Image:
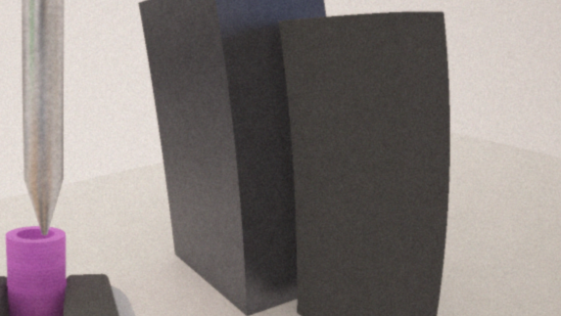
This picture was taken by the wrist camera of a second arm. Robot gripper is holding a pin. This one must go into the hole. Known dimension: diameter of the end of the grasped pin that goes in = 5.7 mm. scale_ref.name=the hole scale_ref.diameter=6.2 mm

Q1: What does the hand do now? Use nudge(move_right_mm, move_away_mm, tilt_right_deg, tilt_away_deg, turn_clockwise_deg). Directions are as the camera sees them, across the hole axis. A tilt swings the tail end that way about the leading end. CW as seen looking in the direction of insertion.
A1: nudge(-1.4, 5.7, 0, 6, 0)
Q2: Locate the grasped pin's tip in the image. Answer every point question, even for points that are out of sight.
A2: (44, 233)
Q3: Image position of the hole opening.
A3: (35, 233)
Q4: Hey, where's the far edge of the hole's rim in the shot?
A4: (35, 228)
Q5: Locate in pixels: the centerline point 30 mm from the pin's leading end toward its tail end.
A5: (42, 26)
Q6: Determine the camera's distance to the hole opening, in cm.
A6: 8.3 cm
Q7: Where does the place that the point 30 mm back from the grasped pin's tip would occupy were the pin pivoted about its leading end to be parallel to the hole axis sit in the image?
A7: (42, 27)
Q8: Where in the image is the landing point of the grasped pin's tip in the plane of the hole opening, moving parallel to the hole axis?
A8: (44, 244)
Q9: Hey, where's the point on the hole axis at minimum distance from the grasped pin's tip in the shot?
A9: (35, 224)
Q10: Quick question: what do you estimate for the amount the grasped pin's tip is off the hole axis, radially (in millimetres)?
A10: 6 mm
